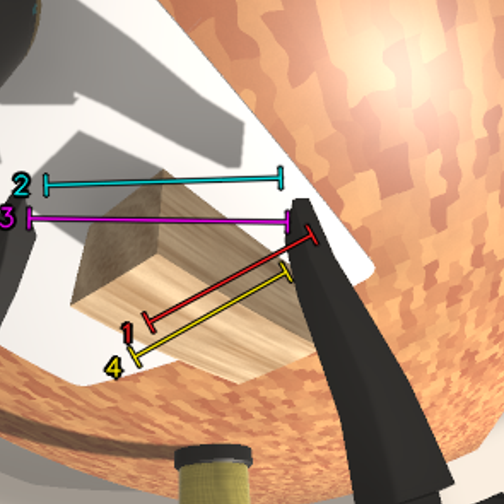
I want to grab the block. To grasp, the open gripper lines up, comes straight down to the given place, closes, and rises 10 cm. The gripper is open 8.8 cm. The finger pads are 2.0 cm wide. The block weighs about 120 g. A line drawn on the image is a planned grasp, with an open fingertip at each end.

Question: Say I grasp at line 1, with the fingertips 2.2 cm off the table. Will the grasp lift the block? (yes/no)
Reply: yes
